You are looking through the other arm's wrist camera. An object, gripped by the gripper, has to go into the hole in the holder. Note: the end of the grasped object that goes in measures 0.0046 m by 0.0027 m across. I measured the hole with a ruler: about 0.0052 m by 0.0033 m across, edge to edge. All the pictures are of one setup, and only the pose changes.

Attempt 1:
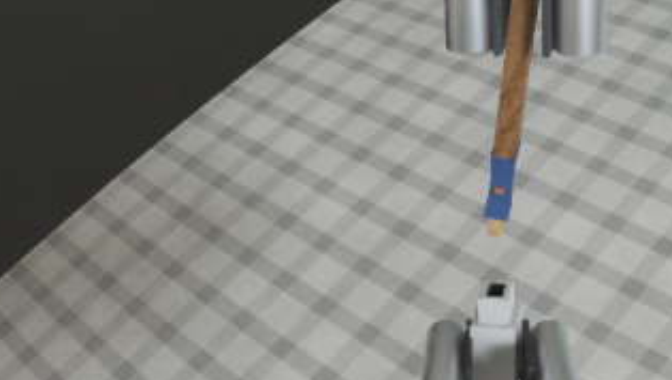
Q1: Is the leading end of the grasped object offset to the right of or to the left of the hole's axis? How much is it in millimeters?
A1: 0 mm
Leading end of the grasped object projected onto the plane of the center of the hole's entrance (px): (496, 289)

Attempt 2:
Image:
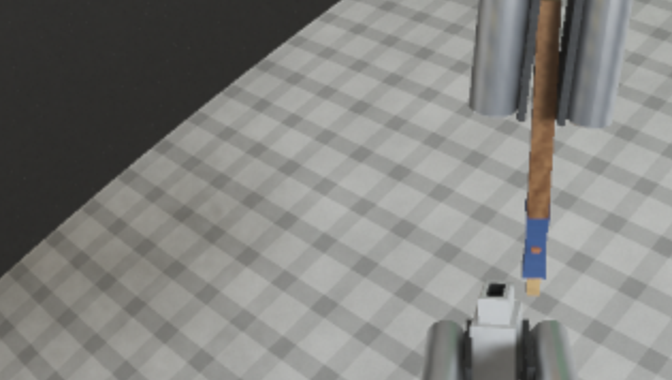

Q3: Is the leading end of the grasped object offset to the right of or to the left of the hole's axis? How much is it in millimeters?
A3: Right, 8 mm
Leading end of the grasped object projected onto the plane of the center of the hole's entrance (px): (532, 292)

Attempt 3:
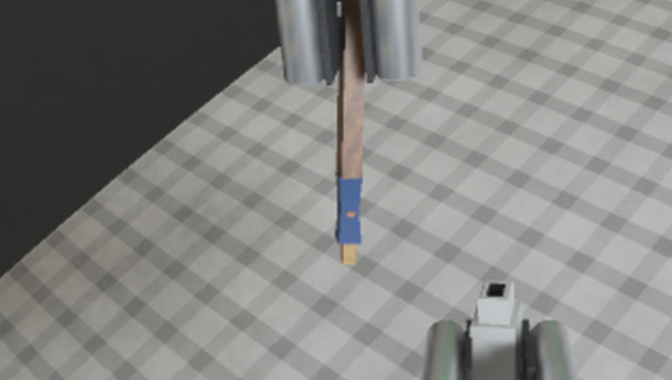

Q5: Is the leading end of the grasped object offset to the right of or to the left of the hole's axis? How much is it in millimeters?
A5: Left, 30 mm
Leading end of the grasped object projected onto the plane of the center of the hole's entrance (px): (349, 278)

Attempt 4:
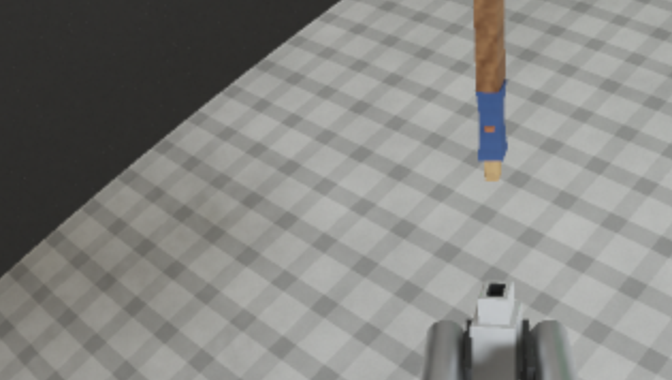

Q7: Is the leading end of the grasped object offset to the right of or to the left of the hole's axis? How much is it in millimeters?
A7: 0 mm
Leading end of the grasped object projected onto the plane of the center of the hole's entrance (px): (496, 289)

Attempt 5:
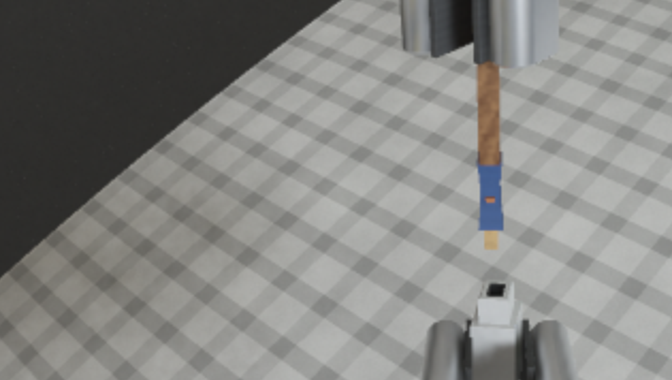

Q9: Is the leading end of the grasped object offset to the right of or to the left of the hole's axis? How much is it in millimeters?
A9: Left, 1 mm
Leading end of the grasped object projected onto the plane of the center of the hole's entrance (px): (492, 285)

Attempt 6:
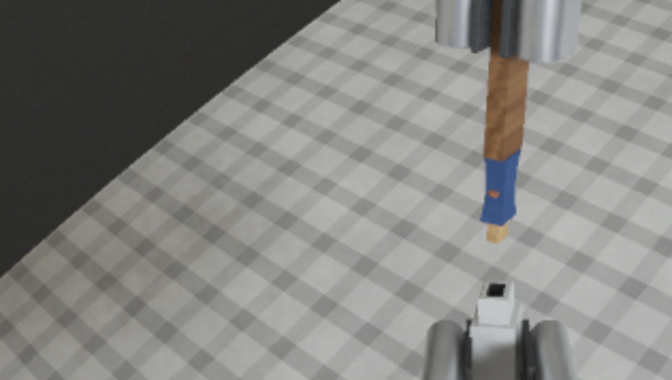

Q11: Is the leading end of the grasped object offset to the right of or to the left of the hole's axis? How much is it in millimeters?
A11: 0 mm
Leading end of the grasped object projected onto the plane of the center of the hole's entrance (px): (497, 285)

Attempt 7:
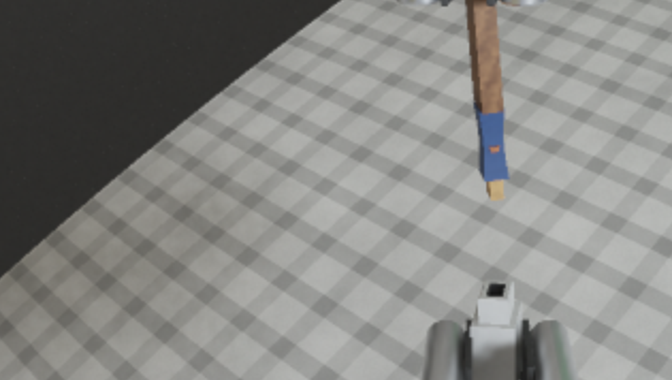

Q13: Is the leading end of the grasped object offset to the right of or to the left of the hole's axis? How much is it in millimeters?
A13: 0 mm
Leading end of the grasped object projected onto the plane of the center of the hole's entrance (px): (497, 285)

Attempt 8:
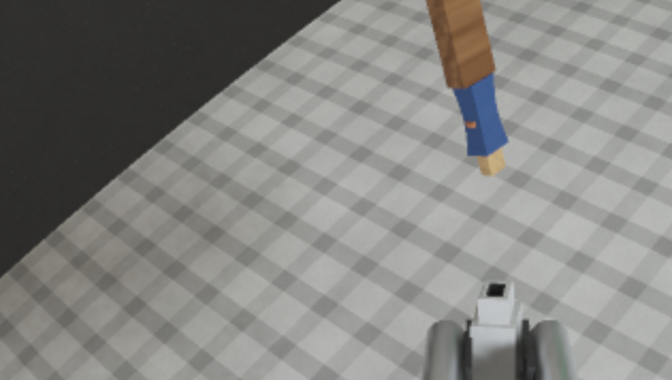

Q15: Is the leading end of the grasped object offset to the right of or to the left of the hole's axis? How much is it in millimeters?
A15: 0 mm
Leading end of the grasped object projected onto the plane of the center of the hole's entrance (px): (496, 290)
